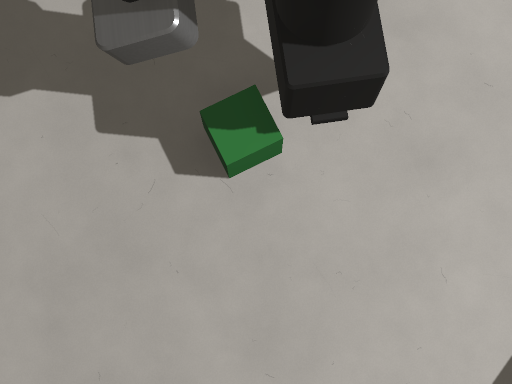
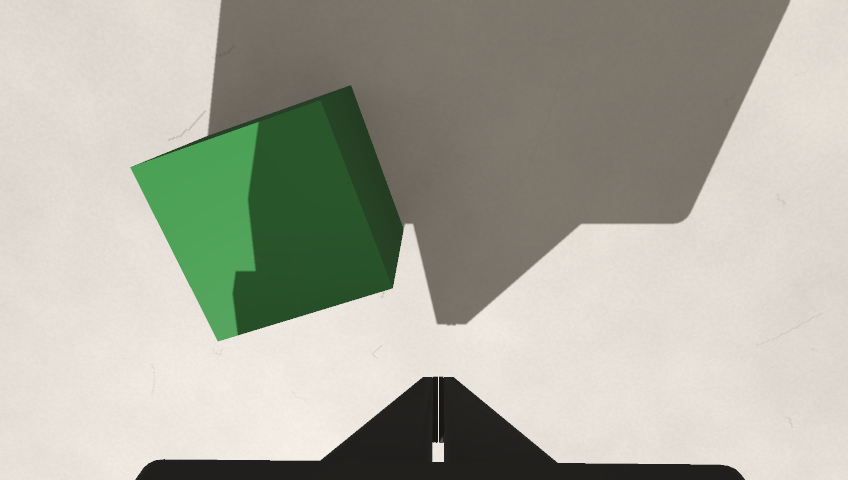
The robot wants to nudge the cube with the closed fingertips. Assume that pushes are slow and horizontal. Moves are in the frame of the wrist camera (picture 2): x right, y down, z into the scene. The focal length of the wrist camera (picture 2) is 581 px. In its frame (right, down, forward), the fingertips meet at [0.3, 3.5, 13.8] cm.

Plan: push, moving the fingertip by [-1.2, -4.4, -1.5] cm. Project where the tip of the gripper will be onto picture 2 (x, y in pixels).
[385, 195]

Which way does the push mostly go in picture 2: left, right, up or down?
up

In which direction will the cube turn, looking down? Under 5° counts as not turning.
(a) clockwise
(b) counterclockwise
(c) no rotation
b

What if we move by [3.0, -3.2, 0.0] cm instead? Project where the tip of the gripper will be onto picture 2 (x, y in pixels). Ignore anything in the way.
[566, 252]

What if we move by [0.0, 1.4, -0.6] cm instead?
[438, 455]

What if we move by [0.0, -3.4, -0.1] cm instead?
[438, 241]
